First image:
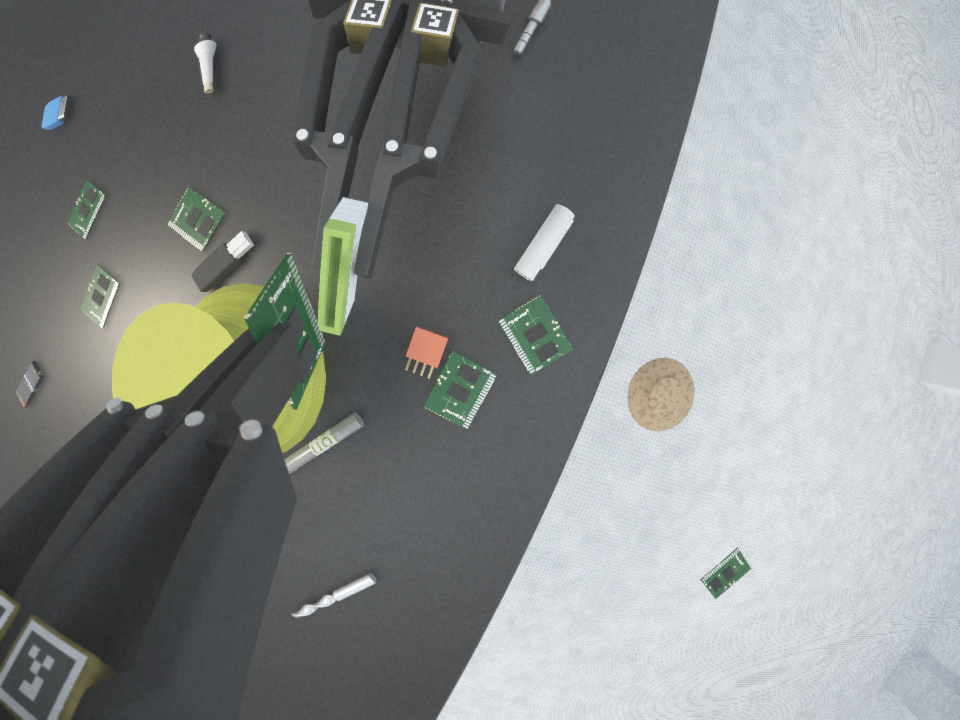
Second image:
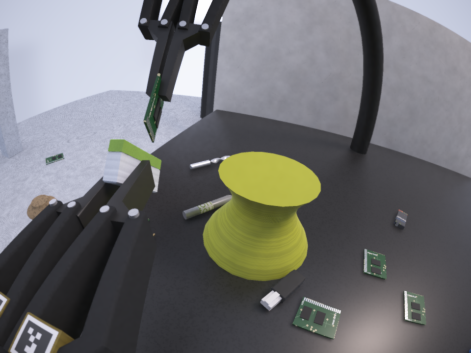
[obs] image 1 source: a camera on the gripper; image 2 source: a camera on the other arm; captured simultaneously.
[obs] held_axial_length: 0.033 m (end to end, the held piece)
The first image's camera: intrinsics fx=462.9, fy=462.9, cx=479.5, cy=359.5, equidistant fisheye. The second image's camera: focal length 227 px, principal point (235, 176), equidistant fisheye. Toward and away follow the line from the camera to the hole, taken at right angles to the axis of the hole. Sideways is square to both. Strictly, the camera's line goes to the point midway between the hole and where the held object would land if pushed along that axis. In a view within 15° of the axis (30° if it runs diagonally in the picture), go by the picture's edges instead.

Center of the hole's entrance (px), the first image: (332, 286)
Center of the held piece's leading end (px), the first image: (307, 300)
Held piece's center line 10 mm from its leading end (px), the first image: (297, 319)
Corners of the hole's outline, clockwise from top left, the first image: (331, 237), (341, 239), (333, 329), (324, 327)
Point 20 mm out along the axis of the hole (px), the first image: (315, 322)
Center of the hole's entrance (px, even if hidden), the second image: (138, 150)
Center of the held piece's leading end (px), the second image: (149, 133)
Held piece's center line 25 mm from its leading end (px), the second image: (158, 99)
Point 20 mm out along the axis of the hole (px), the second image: (144, 121)
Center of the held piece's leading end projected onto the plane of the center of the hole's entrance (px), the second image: (146, 150)
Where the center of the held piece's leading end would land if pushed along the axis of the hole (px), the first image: (317, 281)
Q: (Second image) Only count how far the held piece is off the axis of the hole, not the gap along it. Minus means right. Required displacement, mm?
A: 4.5 mm
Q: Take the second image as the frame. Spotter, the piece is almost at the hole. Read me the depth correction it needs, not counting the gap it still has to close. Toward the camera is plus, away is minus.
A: -3.9 mm
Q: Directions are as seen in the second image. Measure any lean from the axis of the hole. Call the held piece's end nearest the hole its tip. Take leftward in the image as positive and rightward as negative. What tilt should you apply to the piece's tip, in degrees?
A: -3°
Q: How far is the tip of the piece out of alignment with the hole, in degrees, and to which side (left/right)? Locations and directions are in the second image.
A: 3 degrees, left
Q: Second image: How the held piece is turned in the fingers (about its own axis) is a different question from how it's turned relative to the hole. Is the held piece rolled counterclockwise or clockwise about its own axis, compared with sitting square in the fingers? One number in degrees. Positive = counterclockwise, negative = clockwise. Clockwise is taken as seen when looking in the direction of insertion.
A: +4
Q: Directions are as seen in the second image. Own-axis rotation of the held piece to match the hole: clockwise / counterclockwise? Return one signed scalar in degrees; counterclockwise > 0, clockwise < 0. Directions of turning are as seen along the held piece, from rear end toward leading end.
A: -20
